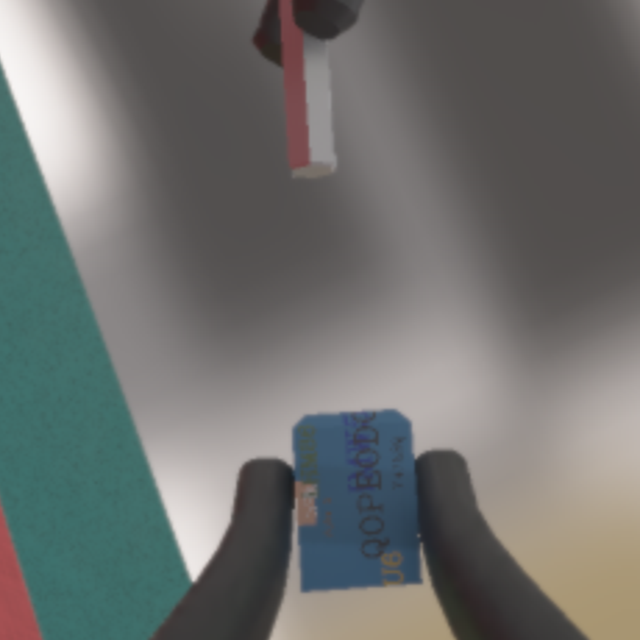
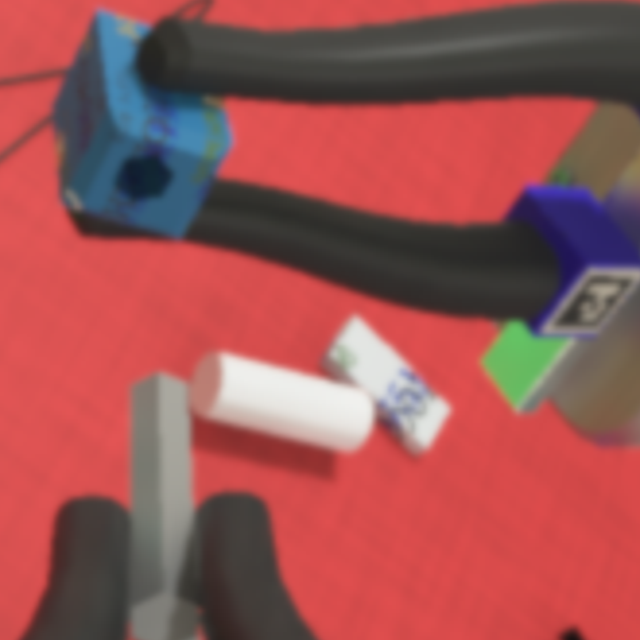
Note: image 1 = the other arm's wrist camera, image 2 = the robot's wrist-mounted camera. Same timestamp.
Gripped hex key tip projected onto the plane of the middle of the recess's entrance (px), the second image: (132, 199)
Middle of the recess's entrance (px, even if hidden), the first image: (352, 413)
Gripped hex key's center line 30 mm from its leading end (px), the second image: (164, 598)
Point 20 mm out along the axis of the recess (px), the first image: (344, 273)
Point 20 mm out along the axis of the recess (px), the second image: (158, 282)
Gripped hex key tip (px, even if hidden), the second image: (158, 393)
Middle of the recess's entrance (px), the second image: (143, 178)
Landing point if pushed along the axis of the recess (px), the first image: (327, 415)
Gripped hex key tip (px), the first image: (312, 171)
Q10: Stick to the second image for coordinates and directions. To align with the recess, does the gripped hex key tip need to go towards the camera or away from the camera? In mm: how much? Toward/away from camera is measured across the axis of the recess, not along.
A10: Towards, 3 mm
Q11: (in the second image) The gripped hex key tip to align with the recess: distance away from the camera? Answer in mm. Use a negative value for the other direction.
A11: -3
